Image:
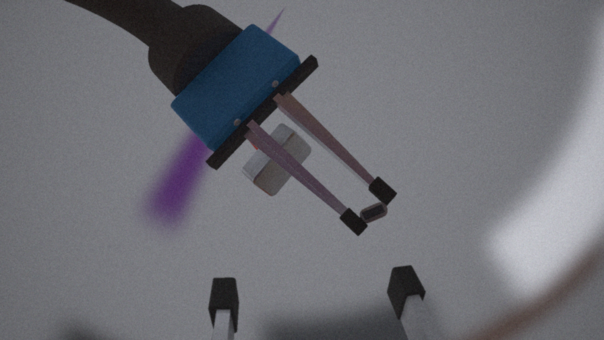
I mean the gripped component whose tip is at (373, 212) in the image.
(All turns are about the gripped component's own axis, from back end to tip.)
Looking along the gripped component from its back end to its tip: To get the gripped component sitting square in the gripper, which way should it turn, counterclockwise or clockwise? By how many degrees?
25 degrees clockwise
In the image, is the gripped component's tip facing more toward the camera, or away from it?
Toward
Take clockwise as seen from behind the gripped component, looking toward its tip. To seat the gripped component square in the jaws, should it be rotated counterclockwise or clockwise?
Clockwise
